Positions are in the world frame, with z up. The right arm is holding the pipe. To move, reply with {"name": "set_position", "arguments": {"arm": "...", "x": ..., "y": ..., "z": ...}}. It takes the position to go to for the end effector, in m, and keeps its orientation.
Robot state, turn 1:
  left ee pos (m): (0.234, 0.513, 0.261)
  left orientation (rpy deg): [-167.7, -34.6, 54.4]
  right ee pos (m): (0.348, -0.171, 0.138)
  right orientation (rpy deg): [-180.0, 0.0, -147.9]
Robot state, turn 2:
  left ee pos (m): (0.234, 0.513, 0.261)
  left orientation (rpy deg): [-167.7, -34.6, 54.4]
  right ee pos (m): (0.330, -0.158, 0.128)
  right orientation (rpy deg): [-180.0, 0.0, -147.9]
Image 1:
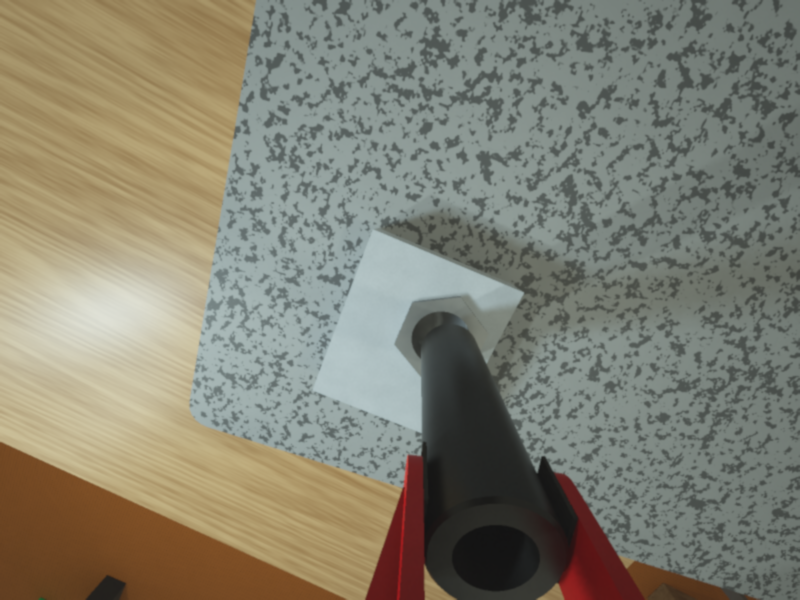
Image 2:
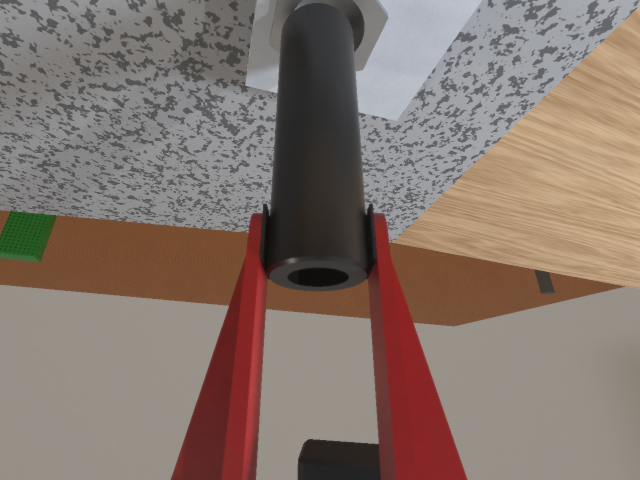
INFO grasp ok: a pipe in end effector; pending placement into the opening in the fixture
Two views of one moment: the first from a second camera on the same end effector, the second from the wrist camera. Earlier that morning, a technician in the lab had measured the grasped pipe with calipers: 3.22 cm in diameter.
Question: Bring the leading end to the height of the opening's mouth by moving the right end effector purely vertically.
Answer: {"name": "set_position", "arguments": {"arm": "right", "x": 0.330, "y": -0.158, "z": 0.119}}
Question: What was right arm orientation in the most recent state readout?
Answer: [-180.0, 0.0, -147.9]
